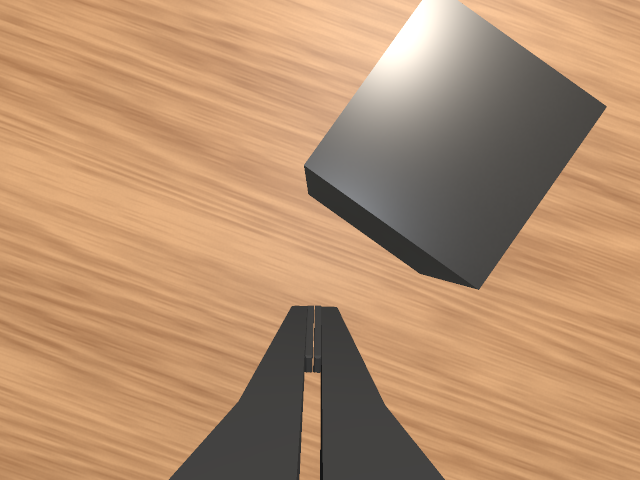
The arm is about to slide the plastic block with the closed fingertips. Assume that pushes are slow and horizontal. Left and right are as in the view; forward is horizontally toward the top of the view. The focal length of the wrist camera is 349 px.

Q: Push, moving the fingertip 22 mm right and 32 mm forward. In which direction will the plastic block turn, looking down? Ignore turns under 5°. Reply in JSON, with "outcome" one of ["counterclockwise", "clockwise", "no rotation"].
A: {"outcome": "no rotation"}
